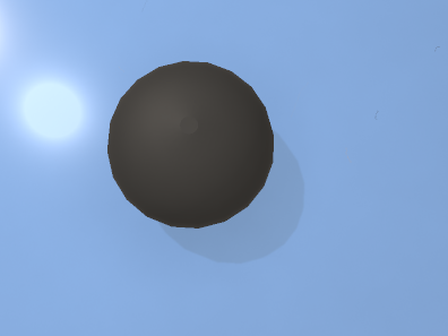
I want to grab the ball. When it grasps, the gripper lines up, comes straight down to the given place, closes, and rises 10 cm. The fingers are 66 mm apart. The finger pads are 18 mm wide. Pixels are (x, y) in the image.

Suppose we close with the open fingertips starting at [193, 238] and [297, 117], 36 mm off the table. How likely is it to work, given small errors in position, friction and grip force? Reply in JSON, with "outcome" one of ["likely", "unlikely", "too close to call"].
{"outcome": "too close to call"}
